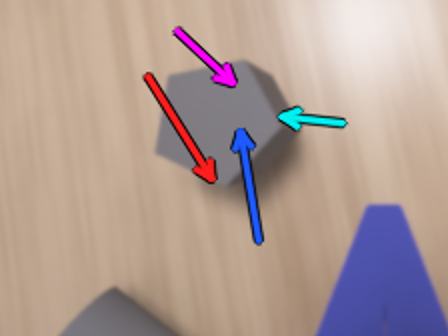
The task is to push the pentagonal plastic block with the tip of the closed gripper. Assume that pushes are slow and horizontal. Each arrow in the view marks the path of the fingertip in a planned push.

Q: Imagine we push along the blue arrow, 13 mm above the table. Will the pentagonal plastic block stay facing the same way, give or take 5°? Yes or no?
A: Yes
